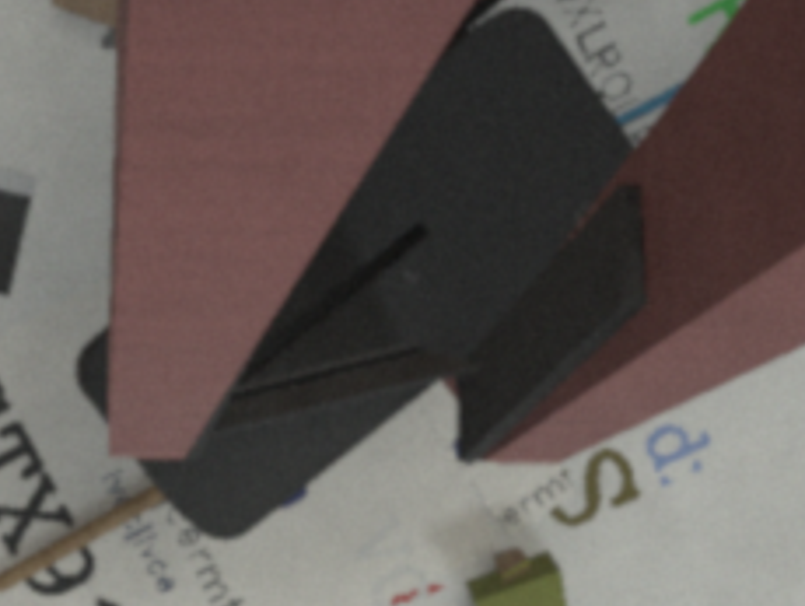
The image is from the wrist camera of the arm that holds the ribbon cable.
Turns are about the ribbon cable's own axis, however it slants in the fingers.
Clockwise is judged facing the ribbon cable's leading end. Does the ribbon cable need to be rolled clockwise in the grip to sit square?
no
